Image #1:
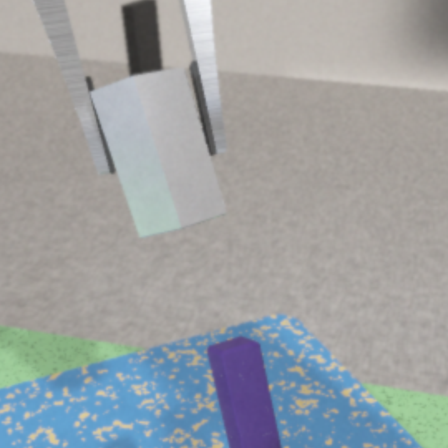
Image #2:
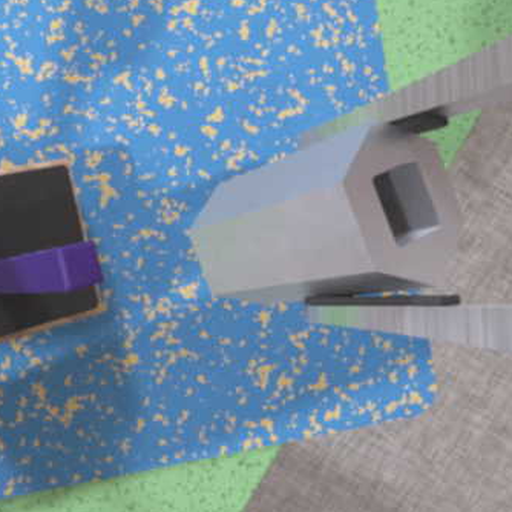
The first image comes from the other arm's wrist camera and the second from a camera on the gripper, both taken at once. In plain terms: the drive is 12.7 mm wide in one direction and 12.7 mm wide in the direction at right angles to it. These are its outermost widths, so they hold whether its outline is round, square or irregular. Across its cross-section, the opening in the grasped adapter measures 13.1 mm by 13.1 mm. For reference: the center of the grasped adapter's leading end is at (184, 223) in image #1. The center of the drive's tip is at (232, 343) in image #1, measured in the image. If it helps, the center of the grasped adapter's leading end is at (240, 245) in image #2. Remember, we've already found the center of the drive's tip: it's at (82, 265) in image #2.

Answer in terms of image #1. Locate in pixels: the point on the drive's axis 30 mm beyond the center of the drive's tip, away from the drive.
(209, 242)
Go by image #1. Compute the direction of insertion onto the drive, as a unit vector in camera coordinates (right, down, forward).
[0.18, 0.94, 0.28]
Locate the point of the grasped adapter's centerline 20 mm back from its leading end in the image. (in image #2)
(304, 228)
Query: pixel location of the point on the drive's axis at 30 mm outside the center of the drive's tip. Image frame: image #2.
(139, 258)
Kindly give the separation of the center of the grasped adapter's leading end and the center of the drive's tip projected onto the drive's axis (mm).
35.2
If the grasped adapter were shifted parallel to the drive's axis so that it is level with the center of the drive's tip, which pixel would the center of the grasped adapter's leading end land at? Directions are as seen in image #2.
(157, 255)
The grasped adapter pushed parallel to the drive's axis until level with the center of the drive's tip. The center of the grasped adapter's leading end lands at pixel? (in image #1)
(209, 329)
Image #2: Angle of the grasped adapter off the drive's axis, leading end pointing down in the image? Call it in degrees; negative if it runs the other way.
5
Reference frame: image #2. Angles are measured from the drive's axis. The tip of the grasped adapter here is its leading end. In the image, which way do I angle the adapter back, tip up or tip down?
Tip up
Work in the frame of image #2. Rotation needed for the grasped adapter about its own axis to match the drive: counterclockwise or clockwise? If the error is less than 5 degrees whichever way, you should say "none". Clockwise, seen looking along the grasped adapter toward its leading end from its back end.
clockwise
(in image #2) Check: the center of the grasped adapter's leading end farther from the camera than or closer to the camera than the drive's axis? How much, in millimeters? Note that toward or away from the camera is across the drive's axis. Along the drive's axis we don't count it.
26.1 mm farther
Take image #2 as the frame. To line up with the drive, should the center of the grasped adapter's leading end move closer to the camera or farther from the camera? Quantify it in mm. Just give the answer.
26.1 mm closer
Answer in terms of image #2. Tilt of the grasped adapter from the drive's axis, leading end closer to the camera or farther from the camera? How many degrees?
1 degree farther
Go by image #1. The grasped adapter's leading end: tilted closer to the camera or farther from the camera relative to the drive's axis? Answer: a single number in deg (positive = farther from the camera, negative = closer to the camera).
2
